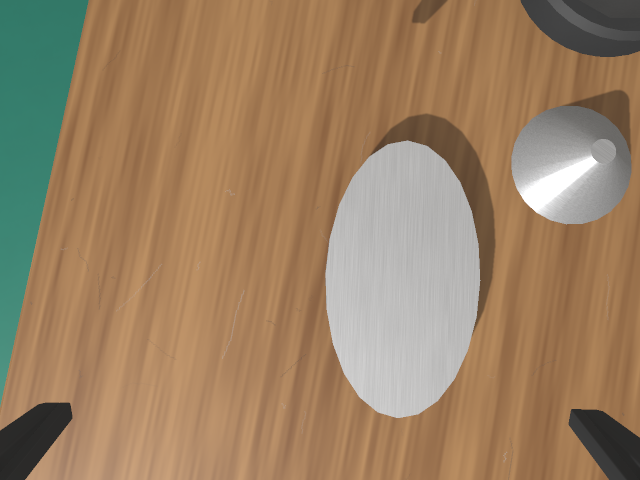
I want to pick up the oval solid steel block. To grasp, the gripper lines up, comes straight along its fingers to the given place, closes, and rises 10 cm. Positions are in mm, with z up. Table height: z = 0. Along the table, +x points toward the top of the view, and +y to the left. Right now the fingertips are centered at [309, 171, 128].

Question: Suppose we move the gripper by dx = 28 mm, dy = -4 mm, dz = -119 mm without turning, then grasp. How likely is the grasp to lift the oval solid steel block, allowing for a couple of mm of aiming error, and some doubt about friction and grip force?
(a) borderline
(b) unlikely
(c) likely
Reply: b
